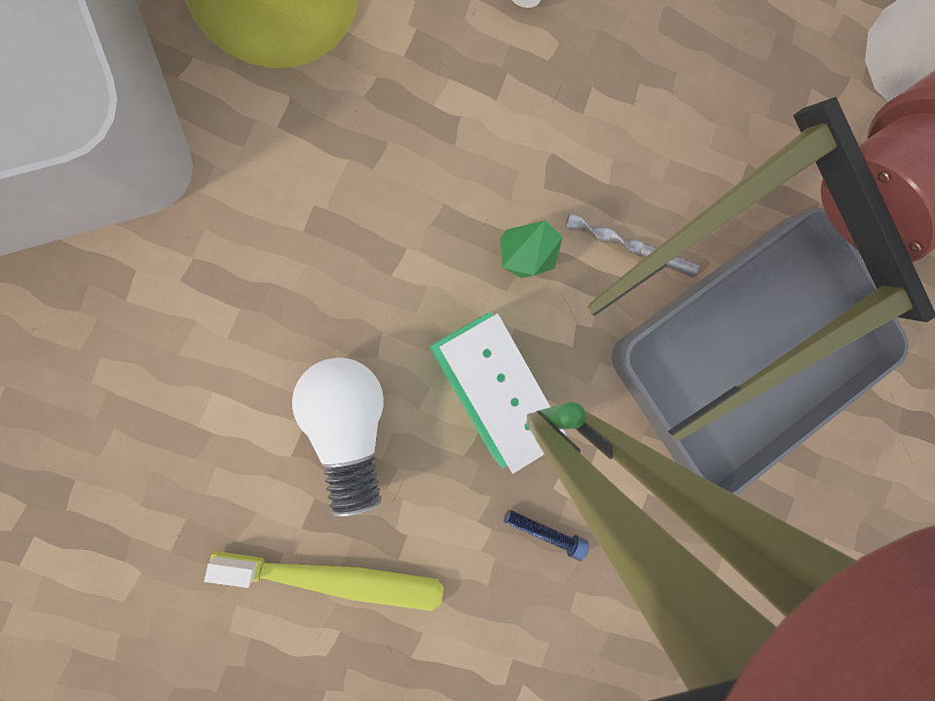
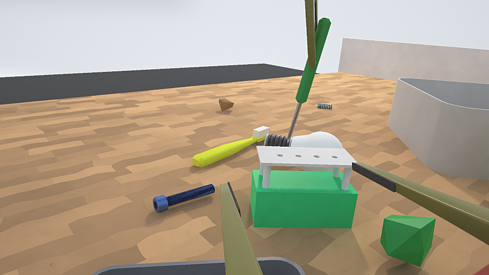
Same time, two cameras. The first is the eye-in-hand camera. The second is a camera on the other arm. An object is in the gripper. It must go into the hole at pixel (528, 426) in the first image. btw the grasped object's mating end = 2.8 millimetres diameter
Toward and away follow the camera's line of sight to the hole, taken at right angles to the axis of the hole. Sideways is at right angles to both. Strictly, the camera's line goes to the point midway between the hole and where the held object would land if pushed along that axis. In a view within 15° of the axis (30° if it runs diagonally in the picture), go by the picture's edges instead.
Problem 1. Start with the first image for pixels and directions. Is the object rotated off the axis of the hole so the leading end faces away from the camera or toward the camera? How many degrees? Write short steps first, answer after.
Leading end at (527, 421)
50 mm back along its center line: (549, 418)
If it were straight, that would be at (562, 441)
The difference has a component of 21.5 px toward the camera
At about 2.74 px/mm, that's 21.5 / 2.74 = 7.8 mm
Its tail end leans asin(7.8 / 50) = 9° that way, so its leading end points away from the camera
So: away, 9°

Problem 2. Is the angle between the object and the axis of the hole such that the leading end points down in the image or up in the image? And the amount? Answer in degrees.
down, 6°

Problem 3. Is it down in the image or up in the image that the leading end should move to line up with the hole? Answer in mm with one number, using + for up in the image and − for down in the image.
-1.4

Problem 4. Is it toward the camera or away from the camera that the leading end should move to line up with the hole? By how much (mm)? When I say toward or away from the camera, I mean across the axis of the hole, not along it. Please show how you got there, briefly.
The first image: leading end at (527, 421), hole at (528, 426)
The second image: leading end at (287, 142), hole at (280, 155)
Let g be the gap along the axis, d the offset away from the first image's camera, and s the offset downward in the first image
s ≈ -1.4 mm
In the first image it looks -1.5 mm out along the axis: 0.29 g + 0.96 d + 0.01 s = -1.5
In the second image it looks 9.4 mm out along the axis: 0.92 g - 0.25 d + 0.29 s = 9.4
Solving: g = 9.5 mm, d = -4.4 mm
So: away, 4.4 mm
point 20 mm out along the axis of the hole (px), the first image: (540, 433)
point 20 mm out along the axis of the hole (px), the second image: (282, 128)
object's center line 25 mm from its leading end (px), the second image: (298, 109)
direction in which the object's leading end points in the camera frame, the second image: [-0.24, 0.92, 0.32]
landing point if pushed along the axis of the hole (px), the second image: (286, 155)
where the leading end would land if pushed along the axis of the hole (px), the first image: (522, 419)

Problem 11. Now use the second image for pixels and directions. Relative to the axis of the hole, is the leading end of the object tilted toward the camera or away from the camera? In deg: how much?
toward, 2°

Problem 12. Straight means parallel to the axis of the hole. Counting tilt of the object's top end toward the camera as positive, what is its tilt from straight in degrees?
-2°
